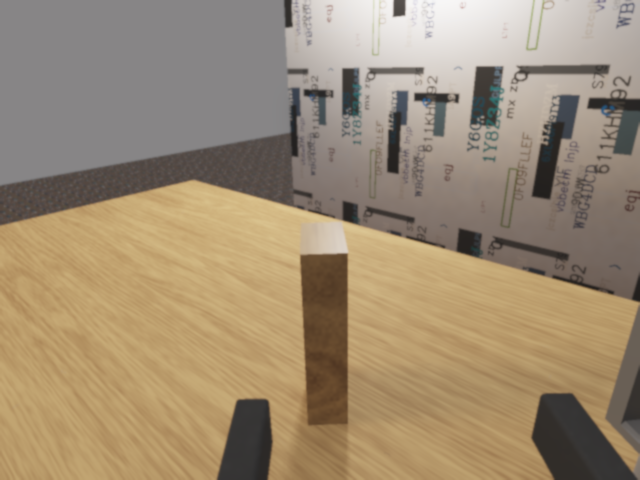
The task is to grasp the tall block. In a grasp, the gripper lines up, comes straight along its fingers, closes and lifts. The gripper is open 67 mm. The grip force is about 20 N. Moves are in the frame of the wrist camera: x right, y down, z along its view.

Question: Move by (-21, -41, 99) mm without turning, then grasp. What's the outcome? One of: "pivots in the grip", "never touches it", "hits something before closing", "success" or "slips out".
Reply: success
